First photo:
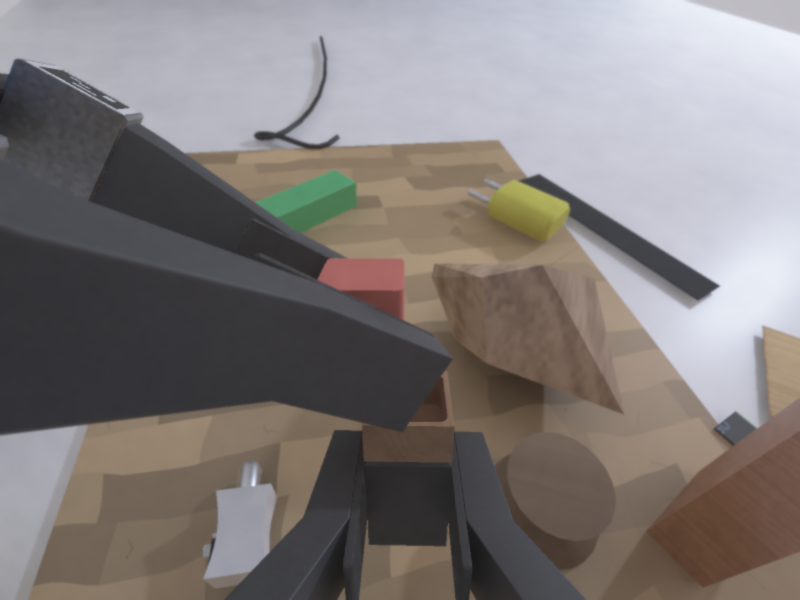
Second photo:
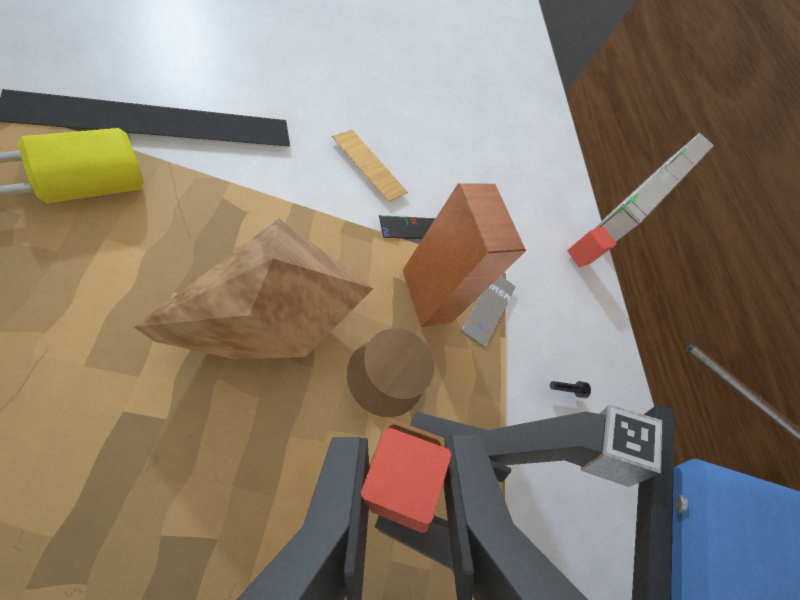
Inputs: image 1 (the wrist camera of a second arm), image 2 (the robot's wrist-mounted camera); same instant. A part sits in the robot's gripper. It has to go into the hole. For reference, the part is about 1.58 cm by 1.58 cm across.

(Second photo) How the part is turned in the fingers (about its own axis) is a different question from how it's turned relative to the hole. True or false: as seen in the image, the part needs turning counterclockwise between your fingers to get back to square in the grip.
True

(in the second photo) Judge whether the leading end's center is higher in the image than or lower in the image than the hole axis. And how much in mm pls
Lower, 9.5 mm

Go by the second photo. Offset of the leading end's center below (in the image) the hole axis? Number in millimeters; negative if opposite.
9.5
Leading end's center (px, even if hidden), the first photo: (366,375)
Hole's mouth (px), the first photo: (408,396)
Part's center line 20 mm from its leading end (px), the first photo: (363,290)
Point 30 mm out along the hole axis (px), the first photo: (409,274)
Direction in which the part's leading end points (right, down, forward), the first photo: [0.00, 0.90, 0.44]
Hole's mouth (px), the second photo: (406,459)
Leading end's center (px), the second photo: (407,490)
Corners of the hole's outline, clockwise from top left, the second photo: (390,422), (442,441), (425,500), (369,478)
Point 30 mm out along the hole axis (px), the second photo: (406,431)
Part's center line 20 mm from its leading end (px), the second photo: (406,476)
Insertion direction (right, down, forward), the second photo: [0.01, 0.54, 0.84]
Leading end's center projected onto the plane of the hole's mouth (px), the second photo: (407,495)
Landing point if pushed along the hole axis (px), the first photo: (368,405)
